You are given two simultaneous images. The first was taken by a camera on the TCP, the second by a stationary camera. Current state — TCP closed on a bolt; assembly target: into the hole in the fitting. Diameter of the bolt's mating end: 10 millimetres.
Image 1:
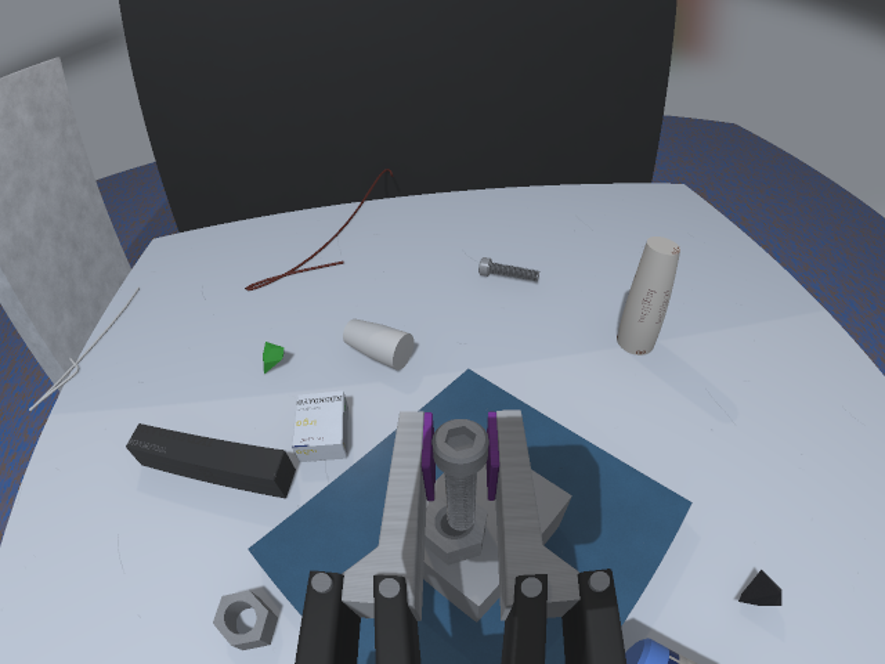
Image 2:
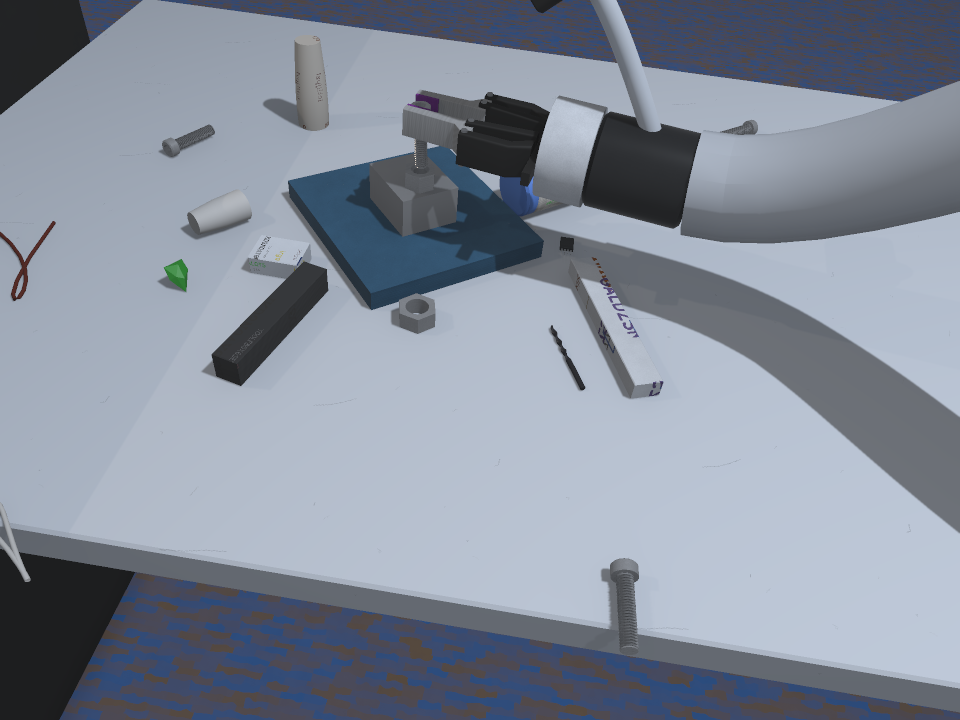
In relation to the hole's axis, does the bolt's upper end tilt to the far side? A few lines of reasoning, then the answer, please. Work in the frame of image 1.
If it were straight, the bolt would be seen about 24° from end-on
It's seen about 27° from end-on
Its upper end leans 27 - 24 = 3° to the far side, so its bottom points to the near side
Final answer: yes
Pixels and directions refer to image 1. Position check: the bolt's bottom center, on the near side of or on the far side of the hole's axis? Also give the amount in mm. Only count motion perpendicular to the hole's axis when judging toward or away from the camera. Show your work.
Image 1: bottom at [461, 519], hole at [454, 521]
Image 2: bottom at [421, 165], hole at [420, 169]
Let g be the gap along the axis, d the offset away from image 1's camera, and s the offset to the right in image 1
s ≈ 2.4 mm
In image 1 it looks 0.7 mm out along the axis: 0.41 g + 0.91 d - 0.02 s = 0.7
In image 2 it looks 2.7 mm out along the axis: 0.86 g + 0.16 d + 0.49 s = 2.7
Solving: g = 1.8 mm, d = 0.0 mm
Final answer: 0.0 mm
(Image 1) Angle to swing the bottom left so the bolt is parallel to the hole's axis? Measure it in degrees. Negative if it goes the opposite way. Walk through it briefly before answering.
Bottom at [461, 519]
30 mm back along its center line: [460, 475]
If it were straight, that would be at [460, 479]
The difference has a component of 0.5 px right
At about 3.29 px/mm, that's 0.5 / 3.29 = 0.2 mm
Its upper end leans asin(0.2 / 30) = 0° that way
Final answer: 0
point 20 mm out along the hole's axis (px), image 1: [453, 497]
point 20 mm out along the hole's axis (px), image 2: [420, 145]
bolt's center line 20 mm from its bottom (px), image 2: [420, 141]
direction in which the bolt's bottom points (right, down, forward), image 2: [-0.04, 0.72, 0.69]
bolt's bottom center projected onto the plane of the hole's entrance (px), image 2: [421, 167]
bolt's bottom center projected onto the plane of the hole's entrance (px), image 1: [461, 521]
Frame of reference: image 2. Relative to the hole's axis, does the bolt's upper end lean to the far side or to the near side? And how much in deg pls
far side, 1 deg
